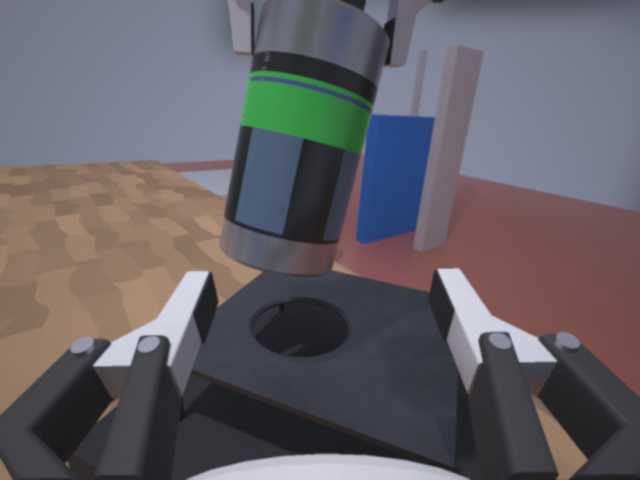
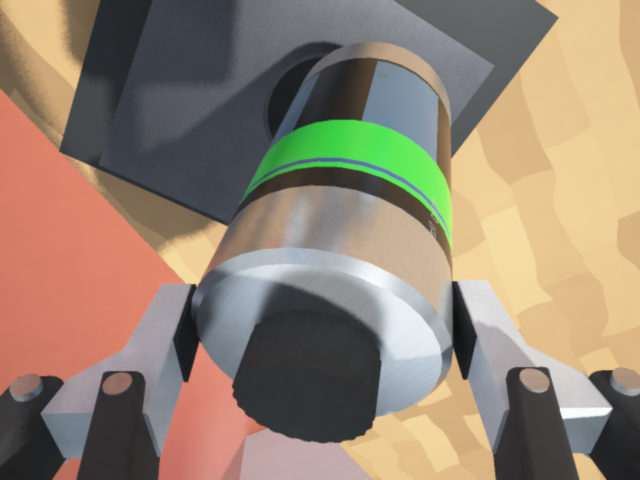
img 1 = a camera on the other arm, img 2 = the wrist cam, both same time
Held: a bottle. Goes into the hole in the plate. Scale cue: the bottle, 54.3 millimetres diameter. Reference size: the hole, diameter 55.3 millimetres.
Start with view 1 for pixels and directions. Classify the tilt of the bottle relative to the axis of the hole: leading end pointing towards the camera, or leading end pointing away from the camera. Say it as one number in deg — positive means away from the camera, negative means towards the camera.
-9
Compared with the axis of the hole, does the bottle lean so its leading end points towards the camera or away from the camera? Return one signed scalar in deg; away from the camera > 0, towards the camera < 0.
-9
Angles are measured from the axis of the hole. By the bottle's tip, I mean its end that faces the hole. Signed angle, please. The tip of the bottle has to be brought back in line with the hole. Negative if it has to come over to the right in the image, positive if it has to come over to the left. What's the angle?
-10°
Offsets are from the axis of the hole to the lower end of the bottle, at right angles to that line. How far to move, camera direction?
20.1 mm away from the camera.
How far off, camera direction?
20.1 mm too close to the camera.
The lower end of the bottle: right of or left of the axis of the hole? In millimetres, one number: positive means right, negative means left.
-14.0
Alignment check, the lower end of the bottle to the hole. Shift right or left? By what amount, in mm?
right, 14.0 mm
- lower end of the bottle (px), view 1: (276, 257)
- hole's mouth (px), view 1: (301, 323)
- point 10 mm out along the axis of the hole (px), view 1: (301, 308)
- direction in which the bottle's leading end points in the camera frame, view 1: [-0.23, 0.95, 0.20]
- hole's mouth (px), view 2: (326, 119)
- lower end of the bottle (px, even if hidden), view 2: (371, 117)
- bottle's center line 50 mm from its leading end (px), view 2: (351, 200)
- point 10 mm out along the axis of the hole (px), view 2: (327, 127)
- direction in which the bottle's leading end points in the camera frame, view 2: [0.19, -0.65, 0.73]
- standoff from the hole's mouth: 50.7 mm
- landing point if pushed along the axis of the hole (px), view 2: (361, 77)
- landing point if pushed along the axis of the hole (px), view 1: (274, 345)
